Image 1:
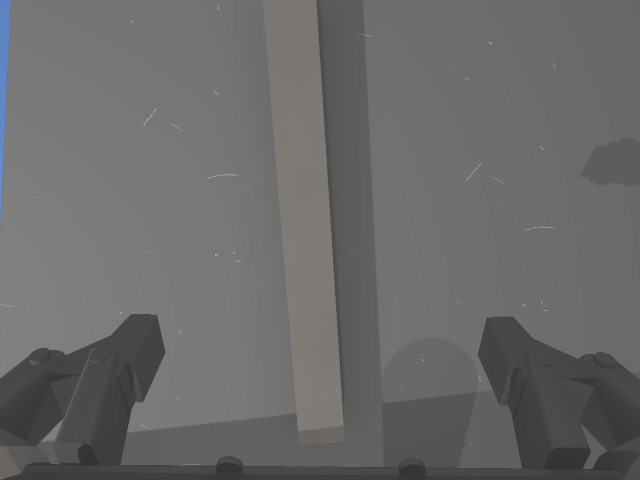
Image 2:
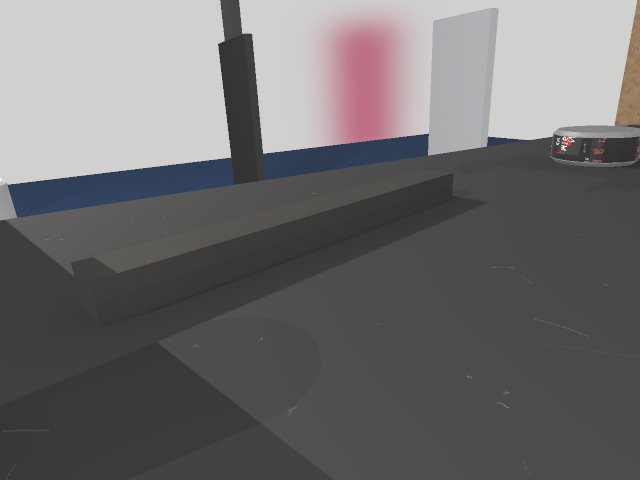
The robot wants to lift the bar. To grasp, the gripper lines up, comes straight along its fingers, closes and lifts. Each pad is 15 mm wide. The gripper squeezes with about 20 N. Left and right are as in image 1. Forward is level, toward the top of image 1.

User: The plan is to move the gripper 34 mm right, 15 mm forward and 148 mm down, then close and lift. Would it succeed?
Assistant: No

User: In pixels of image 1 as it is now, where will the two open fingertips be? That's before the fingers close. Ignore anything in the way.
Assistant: (299, 224) and (451, 225)

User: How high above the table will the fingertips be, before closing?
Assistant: 8 mm

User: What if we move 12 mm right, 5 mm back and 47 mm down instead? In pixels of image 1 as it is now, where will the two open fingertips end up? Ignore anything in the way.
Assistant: (233, 303) and (468, 304)
